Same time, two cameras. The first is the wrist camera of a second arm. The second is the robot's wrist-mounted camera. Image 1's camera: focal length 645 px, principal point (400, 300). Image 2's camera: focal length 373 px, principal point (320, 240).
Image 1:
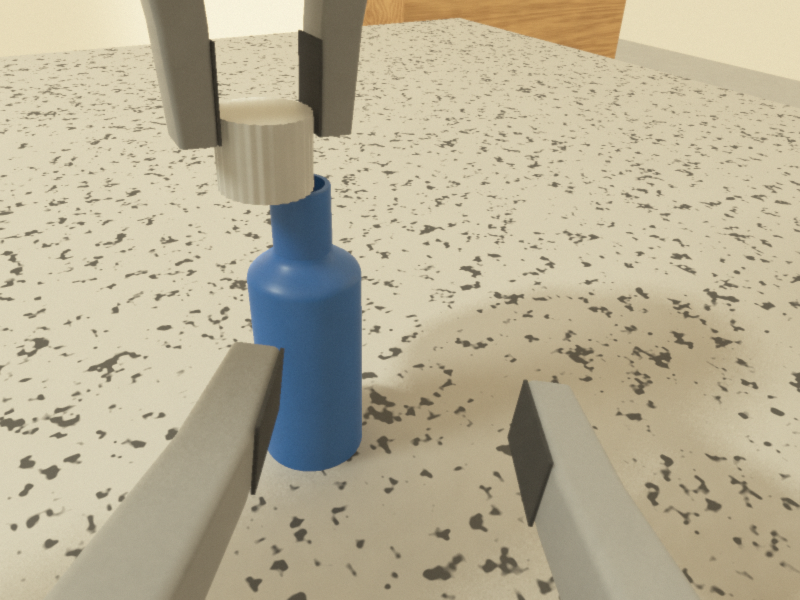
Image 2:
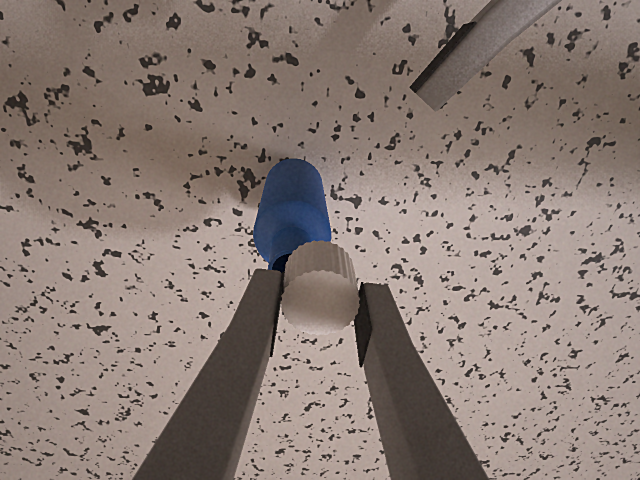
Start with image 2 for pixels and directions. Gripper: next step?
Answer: Swing the held cap's tail end 2 degrees to the right, pivoting on its leading end. Shift the held cap 9.5 mm to the left. Then slide it straight on.
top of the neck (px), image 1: (299, 183)
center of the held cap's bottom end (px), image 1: (266, 186)
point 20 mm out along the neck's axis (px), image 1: (294, 104)
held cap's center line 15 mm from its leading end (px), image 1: (263, 125)
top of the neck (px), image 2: (291, 270)
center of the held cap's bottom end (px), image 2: (319, 271)
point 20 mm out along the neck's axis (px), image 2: (290, 306)
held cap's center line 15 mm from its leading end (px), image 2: (320, 297)
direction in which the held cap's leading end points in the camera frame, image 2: [-0.01, -0.44, 0.90]
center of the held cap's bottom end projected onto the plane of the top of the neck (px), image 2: (319, 268)
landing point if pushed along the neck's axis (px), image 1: (266, 192)
